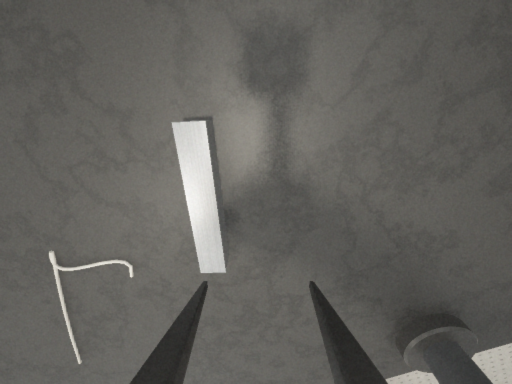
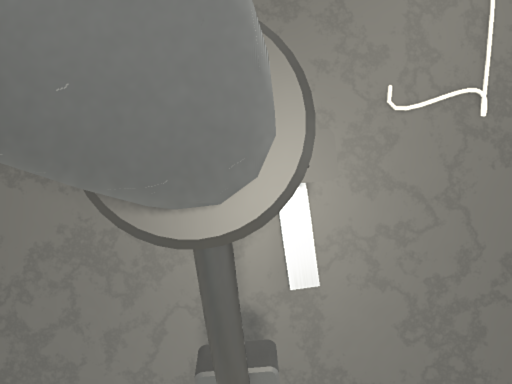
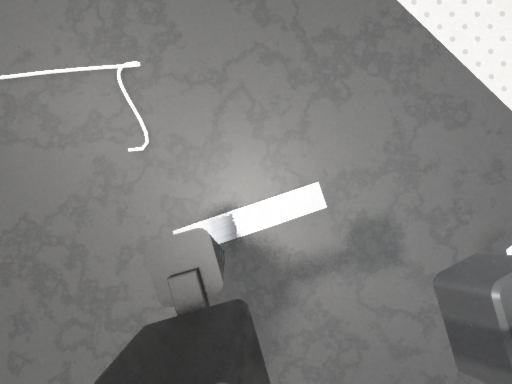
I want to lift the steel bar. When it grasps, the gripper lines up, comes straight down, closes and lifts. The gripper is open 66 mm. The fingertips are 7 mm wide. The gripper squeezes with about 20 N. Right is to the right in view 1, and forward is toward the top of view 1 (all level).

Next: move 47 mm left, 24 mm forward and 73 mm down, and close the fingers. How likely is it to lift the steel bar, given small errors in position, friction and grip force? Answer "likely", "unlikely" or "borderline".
likely
